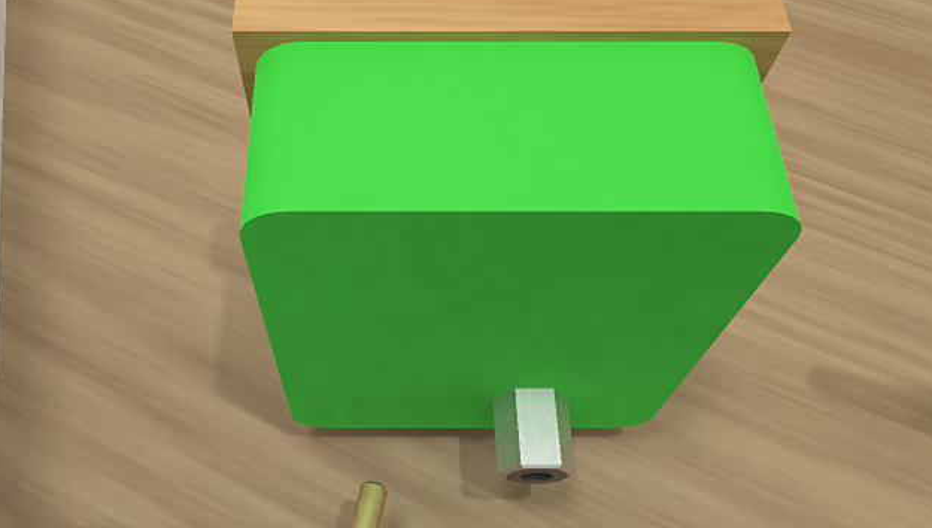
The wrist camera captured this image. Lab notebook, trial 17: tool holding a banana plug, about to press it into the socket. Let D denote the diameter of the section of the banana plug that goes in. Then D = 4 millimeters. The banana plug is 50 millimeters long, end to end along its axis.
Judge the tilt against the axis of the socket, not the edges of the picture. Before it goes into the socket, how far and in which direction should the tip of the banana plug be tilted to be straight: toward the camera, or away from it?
10° toward the camera
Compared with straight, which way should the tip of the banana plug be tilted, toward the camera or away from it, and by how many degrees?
Toward the camera, 10°
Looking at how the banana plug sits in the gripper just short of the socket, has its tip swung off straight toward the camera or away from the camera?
Its tip has swung 10° away from the camera.
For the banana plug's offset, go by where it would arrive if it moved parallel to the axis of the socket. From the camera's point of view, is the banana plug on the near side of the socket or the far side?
The far side.
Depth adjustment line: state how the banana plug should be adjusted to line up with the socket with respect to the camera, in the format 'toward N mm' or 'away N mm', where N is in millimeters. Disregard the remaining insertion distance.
toward 1 mm
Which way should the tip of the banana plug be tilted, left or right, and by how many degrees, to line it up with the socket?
Left, 13 degrees
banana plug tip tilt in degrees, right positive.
13
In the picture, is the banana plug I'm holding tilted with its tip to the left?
No
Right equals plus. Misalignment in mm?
-23 mm
